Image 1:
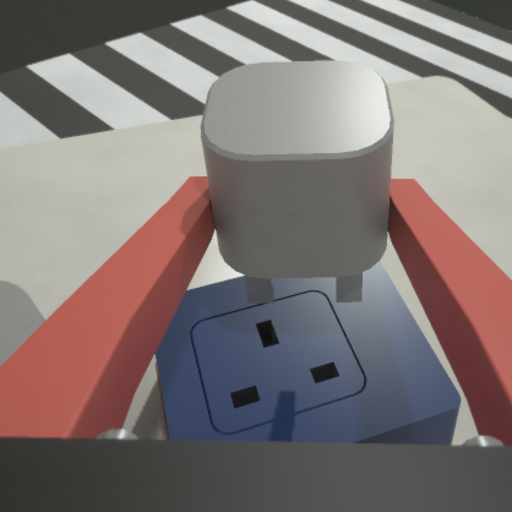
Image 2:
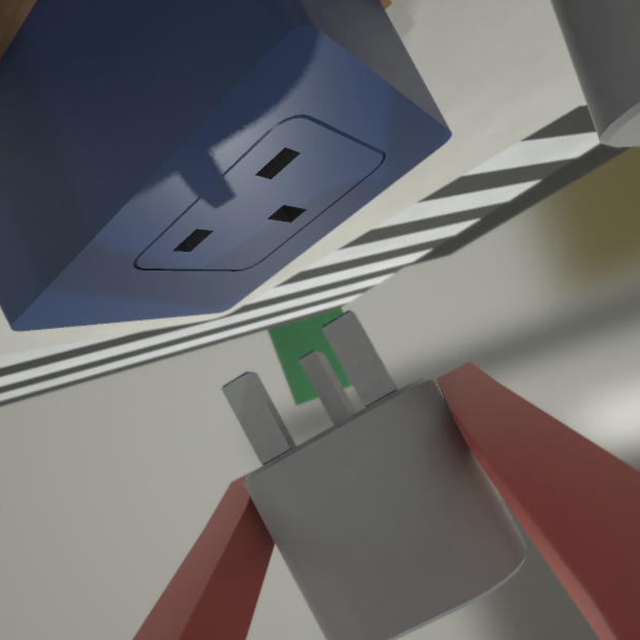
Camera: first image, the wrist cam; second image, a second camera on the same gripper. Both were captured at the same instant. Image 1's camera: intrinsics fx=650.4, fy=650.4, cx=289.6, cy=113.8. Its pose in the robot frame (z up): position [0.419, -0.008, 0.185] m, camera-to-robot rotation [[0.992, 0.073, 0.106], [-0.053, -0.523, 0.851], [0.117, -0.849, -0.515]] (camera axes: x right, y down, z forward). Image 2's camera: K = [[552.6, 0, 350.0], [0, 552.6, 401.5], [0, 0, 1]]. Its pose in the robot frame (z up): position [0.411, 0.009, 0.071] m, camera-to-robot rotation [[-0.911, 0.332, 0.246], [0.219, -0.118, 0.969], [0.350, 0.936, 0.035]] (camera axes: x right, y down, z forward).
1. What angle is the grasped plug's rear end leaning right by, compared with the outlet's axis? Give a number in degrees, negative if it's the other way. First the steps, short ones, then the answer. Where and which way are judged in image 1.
Leading end at (304, 268)
50 mm back along its center line: (297, 114)
If it were straight, that would be at (303, 110)
The difference has a component of 6.0 px left
At about 4.54 px/mm, that's 6.0 / 4.54 = 1.3 mm
Its rear end leans asin(1.3 / 50) = 1° that way, so its leading end points right
=> -1

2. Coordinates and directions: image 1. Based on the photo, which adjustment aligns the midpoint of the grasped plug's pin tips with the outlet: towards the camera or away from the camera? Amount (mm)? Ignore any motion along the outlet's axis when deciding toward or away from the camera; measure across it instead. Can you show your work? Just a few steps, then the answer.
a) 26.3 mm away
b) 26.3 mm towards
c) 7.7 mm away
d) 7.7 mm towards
Image 1: leading end at (304, 268), outlet at (275, 355)
Image 2: leading end at (300, 352), outlet at (265, 210)
Let g be the gap along the axis, d the offset away from image 1's camera, and s the offset to the right in image 1
s ≈ 8.8 mm
In image 1 it looks 20.9 mm out along the axis: 0.59 g + 0.81 d - 0.03 s = 20.9
In image 2 it looks 26.9 mm out along the axis: 0.92 g + 0.38 d + 0.08 s = 26.9
Solving: g = 25.3 mm, d = 7.7 mm
=> d

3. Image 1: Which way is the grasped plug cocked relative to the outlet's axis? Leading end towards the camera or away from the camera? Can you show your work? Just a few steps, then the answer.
If it were straight, the grasped plug would be seen about 43° from end-on
It's seen about 41° from end-on
Its rear end leans 43 - 41 = 2° towards the camera, so its leading end points away from the camera
=> away

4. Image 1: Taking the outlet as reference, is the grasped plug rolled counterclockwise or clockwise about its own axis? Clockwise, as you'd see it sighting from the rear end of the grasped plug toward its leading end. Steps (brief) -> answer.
Across its leading end, its midline runs from (251, 269) to (358, 267)
Matched to the outlet, that would run from (253, 283) to (354, 254)
So it's rolled about 19° clockwise
=> clockwise
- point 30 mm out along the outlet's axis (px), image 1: (271, 279)
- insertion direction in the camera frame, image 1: [0.02, 0.83, 0.56]
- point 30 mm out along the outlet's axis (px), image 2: (340, 351)
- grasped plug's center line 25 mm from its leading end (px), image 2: (360, 461)
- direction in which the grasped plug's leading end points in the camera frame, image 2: [-0.48, -0.87, 0.07]
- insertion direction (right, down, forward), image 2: [-0.47, -0.88, 0.04]
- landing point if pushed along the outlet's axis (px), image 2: (243, 243)
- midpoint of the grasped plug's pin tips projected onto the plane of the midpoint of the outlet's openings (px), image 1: (305, 330)

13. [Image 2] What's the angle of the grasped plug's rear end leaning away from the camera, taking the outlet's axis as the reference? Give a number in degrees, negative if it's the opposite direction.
-2

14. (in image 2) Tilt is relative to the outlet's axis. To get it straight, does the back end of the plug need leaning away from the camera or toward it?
Away from the camera

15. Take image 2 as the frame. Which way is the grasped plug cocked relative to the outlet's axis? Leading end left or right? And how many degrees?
1° left

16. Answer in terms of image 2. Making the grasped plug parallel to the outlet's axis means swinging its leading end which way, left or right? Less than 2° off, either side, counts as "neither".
neither
